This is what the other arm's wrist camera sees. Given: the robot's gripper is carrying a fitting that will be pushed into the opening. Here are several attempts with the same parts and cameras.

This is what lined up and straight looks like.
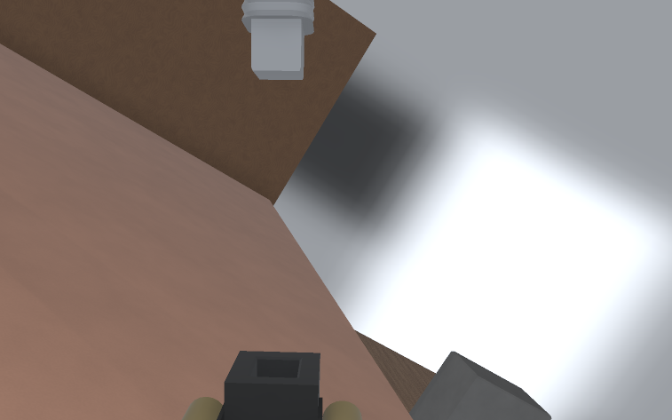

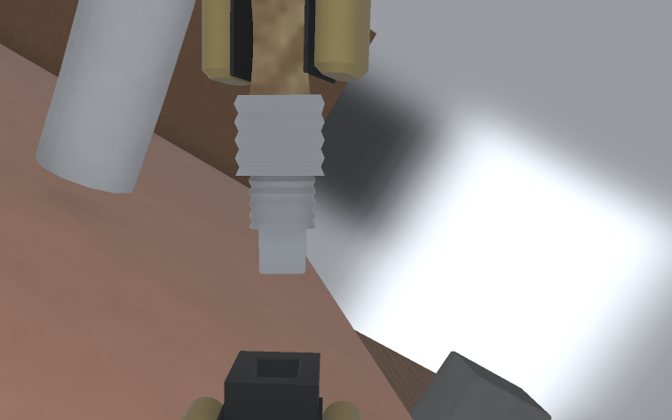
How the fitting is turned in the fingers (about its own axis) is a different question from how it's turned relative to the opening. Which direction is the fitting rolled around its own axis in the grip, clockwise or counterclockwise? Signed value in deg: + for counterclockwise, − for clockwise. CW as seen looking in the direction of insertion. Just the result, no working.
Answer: +23
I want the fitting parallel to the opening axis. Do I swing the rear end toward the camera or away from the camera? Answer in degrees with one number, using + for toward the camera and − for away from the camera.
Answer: -1
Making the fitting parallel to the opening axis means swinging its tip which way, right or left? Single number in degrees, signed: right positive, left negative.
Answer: -1
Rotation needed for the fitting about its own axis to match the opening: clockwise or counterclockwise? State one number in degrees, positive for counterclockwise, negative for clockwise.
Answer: -2
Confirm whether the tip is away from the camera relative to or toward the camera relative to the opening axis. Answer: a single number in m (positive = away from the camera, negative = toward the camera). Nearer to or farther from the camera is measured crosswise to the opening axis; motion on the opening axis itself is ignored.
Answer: +0.0039
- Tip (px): (283, 268)

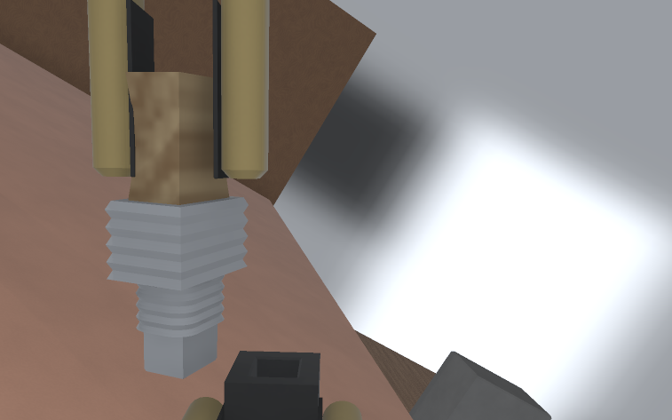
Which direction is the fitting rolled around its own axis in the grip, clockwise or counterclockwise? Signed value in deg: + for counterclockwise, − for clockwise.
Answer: -21
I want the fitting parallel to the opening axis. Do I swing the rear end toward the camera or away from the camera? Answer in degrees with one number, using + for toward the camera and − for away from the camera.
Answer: -3
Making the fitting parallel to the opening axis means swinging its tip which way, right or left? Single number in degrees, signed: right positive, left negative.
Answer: +1
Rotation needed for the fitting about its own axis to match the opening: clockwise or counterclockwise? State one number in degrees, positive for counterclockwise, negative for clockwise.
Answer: +21
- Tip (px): (181, 365)

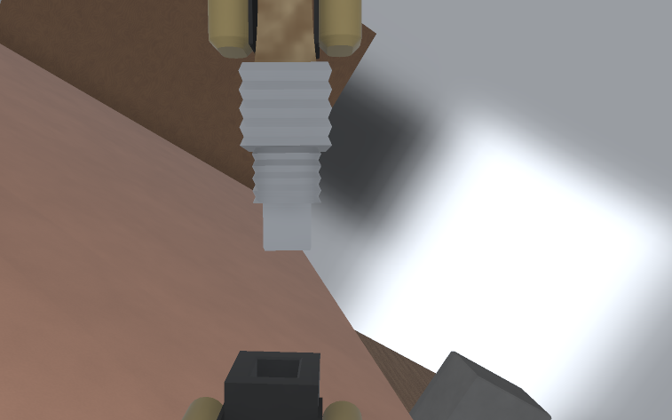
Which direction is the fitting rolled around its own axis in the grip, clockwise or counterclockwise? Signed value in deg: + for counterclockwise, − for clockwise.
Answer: +3
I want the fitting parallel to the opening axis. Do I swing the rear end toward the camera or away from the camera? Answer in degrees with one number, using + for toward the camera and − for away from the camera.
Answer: +1
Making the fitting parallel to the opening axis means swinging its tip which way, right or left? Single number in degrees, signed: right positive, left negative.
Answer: -1
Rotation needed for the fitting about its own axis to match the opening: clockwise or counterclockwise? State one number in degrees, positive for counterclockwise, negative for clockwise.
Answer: -3
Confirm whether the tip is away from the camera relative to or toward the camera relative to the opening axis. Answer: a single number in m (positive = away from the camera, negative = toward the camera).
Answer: -0.0004
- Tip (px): (287, 247)

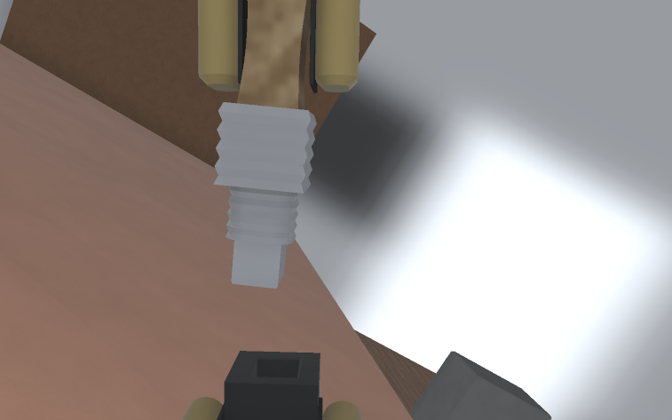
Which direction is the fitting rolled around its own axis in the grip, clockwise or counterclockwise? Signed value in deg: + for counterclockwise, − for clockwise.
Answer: 0
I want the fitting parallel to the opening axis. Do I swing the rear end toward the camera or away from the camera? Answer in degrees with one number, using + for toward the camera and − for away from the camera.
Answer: -3
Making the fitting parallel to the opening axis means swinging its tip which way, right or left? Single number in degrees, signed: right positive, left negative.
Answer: +4
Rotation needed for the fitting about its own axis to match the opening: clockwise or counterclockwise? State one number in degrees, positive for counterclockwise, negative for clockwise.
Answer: +1
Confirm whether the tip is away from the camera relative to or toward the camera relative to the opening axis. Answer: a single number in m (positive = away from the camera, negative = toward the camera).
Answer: +0.0012
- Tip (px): (258, 279)

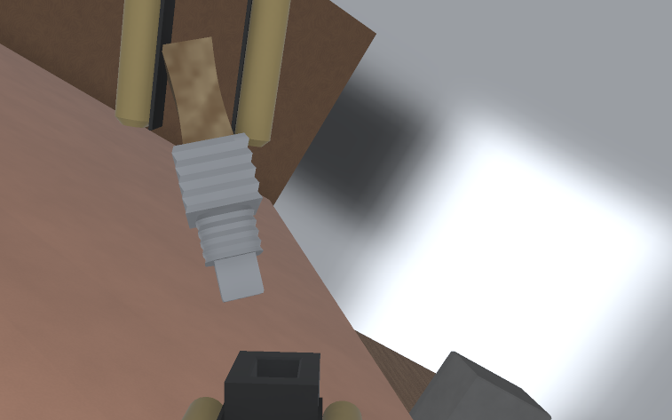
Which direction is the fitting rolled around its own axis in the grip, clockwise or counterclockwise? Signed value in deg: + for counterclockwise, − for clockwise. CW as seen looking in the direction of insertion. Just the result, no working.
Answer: +2
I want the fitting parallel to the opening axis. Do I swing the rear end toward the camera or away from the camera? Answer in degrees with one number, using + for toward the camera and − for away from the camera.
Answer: +12
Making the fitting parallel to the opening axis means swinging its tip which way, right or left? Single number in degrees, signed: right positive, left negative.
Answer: -13
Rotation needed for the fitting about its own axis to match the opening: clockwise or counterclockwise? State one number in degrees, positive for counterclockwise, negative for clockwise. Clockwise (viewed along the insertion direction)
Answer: -12
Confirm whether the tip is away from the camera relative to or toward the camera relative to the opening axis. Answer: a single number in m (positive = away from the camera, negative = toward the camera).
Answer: +0.0158
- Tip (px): (242, 297)
